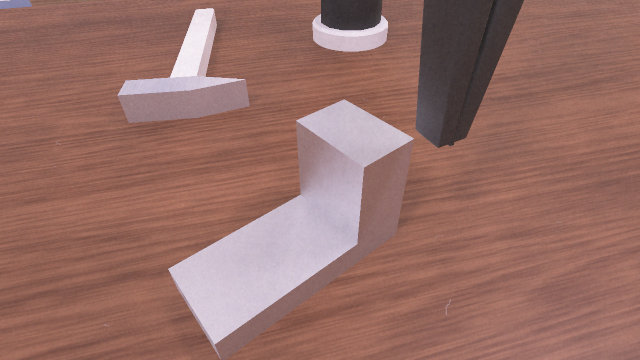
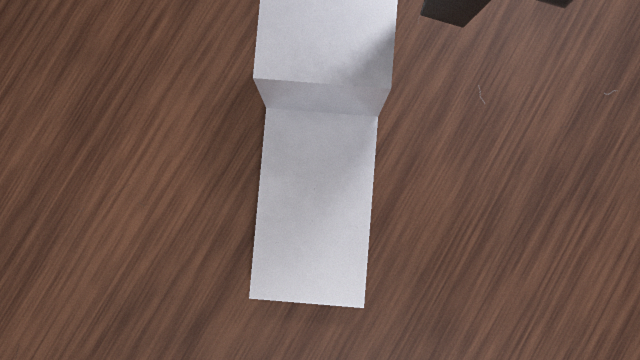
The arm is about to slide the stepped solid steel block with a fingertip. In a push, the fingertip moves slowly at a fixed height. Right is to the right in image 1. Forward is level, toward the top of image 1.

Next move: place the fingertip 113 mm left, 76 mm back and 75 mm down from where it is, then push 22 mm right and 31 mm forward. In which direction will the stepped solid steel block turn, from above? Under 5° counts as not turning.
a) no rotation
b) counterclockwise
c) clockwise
a
